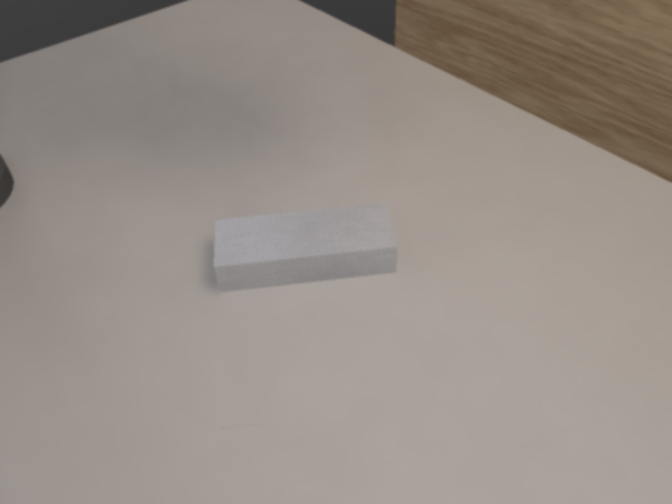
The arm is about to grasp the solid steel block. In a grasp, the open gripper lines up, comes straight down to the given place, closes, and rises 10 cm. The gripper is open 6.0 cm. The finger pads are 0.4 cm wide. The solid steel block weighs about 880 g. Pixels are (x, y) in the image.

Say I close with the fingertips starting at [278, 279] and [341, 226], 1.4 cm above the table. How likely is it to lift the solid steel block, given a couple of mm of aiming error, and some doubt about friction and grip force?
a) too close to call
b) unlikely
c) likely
b
